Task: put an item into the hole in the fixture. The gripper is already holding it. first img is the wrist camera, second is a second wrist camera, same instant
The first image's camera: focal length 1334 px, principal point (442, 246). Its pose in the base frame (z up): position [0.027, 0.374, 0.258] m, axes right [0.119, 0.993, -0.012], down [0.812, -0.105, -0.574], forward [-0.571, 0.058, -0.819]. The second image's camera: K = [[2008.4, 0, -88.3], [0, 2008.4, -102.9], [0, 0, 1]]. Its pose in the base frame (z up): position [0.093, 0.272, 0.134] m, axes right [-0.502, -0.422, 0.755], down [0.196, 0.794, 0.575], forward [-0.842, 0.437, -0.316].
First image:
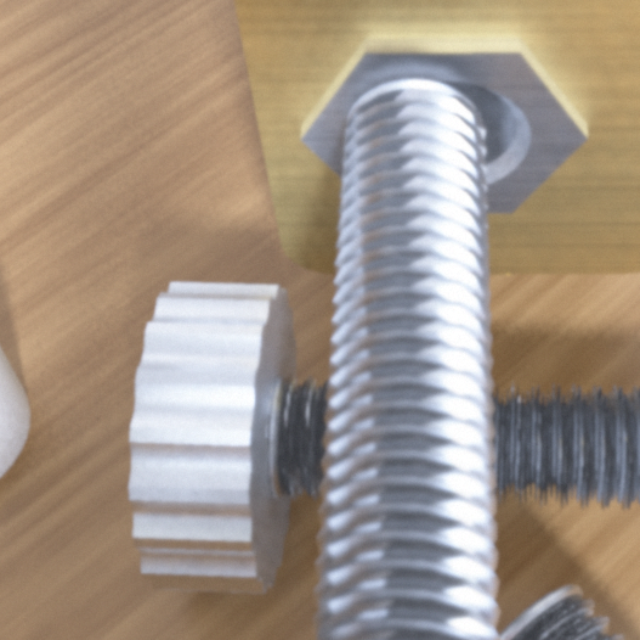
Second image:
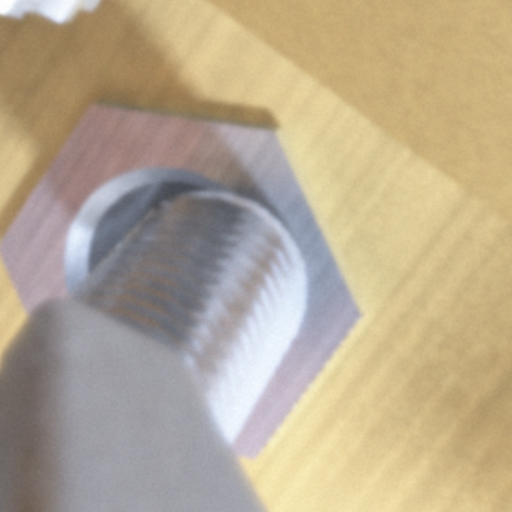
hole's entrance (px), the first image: (444, 139)
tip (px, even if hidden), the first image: (414, 127)
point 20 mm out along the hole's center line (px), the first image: (443, 254)
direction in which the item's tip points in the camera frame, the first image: [0.00, -0.77, 0.64]
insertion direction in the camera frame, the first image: [0.01, -0.82, 0.57]
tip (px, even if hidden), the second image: (217, 277)
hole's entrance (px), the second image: (171, 280)
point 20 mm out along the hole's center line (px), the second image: (104, 334)
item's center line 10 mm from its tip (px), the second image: (193, 308)
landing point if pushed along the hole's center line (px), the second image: (219, 274)
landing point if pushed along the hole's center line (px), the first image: (415, 122)
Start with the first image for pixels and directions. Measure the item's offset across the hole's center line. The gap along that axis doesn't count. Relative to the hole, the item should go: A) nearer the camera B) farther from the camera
B
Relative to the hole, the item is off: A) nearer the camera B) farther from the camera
A
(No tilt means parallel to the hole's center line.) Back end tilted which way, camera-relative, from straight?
Toward the camera.
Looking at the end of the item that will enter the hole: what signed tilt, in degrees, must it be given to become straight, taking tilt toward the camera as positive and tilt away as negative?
5°
